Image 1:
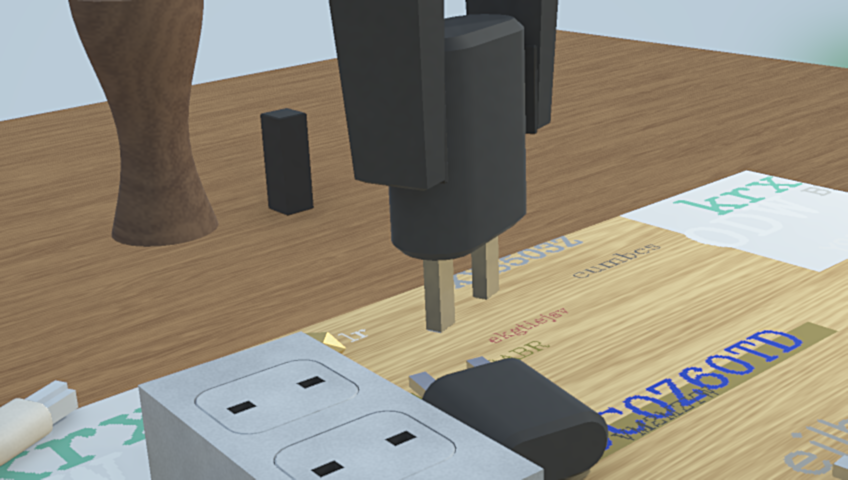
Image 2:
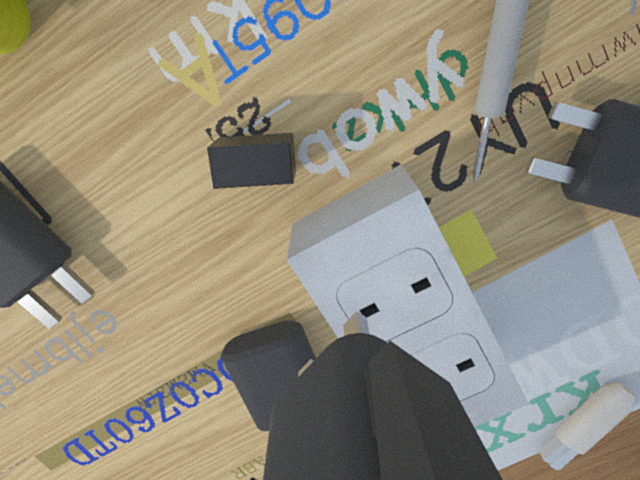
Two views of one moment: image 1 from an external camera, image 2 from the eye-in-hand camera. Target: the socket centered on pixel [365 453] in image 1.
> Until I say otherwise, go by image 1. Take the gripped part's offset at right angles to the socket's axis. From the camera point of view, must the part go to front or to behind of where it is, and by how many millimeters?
To behind, 1.7 mm

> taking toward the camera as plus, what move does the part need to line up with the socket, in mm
-1.7 mm

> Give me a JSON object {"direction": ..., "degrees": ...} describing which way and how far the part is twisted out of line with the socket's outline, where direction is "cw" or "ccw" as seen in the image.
{"direction": "ccw", "degrees": 22}

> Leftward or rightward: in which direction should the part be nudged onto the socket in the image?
Leftward

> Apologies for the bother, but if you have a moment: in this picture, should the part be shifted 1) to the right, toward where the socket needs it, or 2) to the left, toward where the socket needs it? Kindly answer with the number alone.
2

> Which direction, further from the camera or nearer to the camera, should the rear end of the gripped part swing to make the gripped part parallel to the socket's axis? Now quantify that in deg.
1 degree nearer
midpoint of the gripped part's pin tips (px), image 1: (464, 311)
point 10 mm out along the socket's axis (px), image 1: (362, 417)
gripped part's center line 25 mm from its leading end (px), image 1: (460, 208)
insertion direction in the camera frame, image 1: [0.04, 0.94, 0.34]
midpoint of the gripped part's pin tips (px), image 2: (331, 344)
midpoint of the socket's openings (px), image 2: (394, 298)
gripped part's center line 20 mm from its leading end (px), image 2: (333, 389)
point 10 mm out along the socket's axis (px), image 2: (399, 311)
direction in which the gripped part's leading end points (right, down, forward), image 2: [0.00, -0.39, 0.92]
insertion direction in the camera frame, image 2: [0.00, -0.37, 0.93]
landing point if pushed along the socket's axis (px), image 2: (329, 288)
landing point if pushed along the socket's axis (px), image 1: (468, 451)

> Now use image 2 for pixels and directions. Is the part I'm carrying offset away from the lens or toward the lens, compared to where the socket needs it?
It's offset toward the lens.

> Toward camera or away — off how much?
8.9 mm toward the camera.
